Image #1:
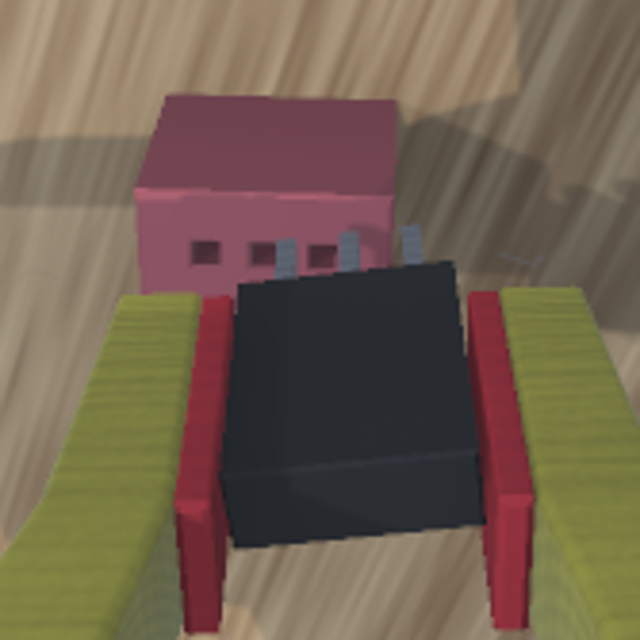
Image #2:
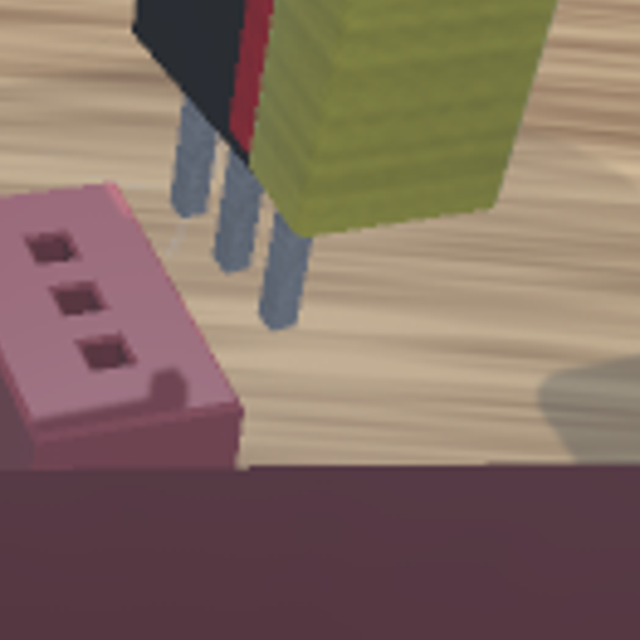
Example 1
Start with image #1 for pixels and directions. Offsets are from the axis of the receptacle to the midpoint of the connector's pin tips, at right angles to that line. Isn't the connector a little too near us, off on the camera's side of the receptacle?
Yes
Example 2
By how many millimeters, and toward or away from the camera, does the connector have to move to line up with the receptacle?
6.6 mm away from the camera.
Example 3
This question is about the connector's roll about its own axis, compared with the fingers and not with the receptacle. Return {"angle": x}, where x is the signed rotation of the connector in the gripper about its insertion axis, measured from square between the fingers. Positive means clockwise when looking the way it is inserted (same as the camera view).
{"angle": -6}
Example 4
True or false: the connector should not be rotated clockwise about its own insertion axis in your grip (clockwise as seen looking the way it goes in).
False
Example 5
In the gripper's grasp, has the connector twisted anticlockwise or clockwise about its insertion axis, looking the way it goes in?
Anticlockwise
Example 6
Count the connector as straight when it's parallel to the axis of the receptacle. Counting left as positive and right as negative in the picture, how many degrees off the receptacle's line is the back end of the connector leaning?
-2°
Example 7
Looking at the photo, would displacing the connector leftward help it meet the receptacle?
Yes
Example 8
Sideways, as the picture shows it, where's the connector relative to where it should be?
Too far right
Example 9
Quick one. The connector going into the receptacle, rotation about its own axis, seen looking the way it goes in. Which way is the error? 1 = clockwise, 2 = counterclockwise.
2
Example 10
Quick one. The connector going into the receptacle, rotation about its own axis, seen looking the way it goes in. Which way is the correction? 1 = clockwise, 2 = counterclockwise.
1
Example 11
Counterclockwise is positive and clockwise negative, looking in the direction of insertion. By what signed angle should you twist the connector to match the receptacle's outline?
-8°
